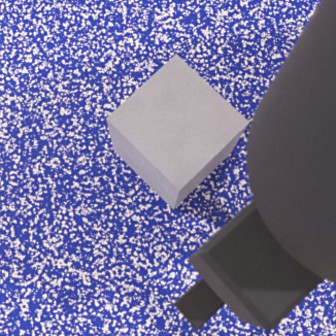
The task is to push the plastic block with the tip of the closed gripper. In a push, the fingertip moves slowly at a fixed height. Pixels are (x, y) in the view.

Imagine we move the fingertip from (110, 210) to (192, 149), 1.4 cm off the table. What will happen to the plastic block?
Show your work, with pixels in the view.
In the view, it goes mostly right.
The center of mass is at (174, 138). Projected to the push's height, it's at (173, 145).
The push's line passes below the center of mass.
Pushing right, below the center of mass, turns it counterclockwise.
Answer: It slides, and turns counterclockwise by about 30° (seen from above).
